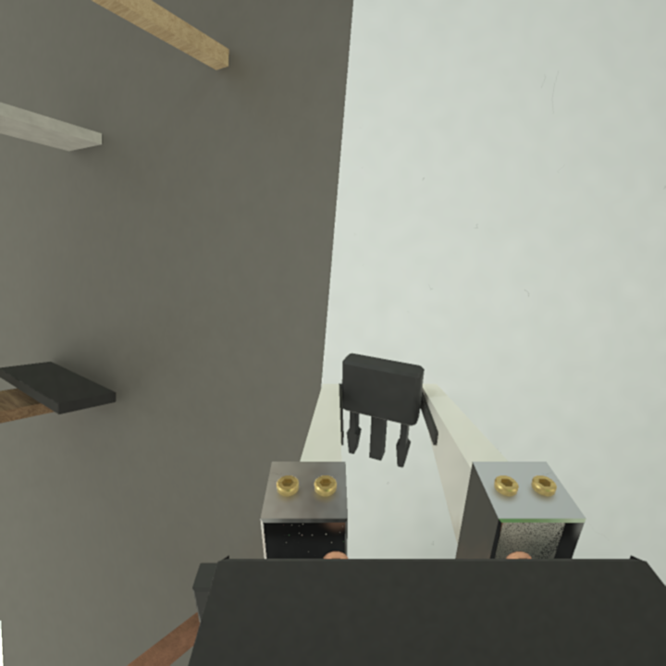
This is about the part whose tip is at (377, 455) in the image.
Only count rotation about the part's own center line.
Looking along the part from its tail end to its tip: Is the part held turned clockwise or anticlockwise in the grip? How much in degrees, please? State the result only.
clockwise, 22 degrees
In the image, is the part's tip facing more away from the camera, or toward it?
away
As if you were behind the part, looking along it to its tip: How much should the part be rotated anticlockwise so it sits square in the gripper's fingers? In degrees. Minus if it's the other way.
22
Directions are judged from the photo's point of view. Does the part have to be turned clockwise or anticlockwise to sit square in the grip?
anticlockwise
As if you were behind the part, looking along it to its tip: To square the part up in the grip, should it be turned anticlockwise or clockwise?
anticlockwise
